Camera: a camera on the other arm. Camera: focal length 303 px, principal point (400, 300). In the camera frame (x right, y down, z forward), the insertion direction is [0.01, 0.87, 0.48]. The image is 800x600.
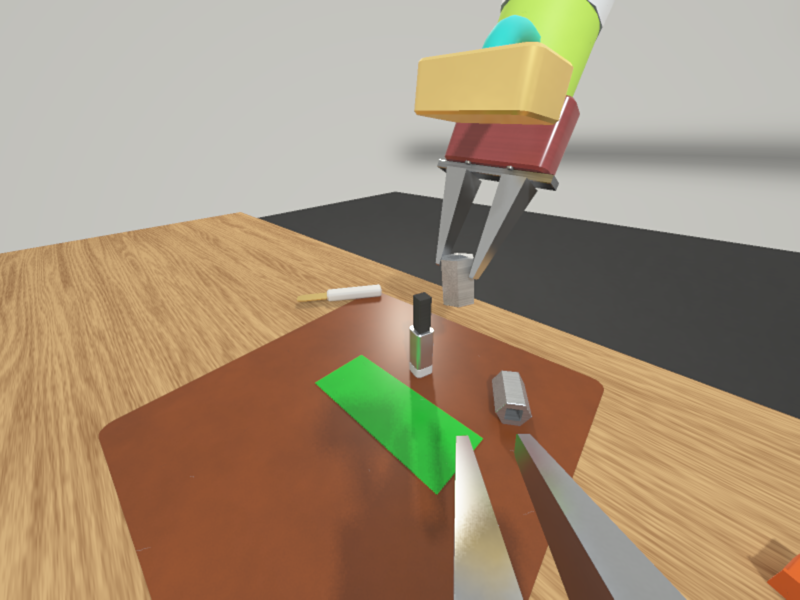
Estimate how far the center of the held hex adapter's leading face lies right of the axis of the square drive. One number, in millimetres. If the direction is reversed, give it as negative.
31.1
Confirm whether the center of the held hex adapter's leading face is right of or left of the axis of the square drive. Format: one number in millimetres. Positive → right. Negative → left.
31.1
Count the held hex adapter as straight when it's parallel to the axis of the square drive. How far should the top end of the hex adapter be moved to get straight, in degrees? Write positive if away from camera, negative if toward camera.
-8°
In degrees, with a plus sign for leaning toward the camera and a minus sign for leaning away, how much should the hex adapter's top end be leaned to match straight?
+8°
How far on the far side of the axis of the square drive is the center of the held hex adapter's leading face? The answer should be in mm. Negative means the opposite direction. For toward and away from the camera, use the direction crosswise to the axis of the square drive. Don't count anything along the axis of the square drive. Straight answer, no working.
-11.8
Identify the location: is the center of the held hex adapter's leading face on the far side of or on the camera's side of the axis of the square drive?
camera's side
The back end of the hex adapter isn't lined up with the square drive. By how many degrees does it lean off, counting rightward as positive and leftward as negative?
-6°
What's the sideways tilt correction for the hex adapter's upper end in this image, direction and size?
Right, 6°
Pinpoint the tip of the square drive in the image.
(422, 296)
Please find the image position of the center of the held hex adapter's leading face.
(458, 301)
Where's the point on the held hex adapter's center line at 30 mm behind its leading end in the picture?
(457, 266)
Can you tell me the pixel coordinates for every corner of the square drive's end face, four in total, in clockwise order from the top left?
(412, 295), (424, 291), (432, 297), (420, 301)
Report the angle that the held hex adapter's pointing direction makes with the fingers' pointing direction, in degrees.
25°
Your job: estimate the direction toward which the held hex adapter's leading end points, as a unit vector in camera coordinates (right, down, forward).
[0.10, 0.93, 0.34]
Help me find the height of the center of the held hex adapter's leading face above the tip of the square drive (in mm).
3.4 mm
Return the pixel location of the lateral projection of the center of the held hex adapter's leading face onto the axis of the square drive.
(422, 292)
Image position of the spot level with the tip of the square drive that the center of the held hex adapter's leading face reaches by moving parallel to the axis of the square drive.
(458, 304)
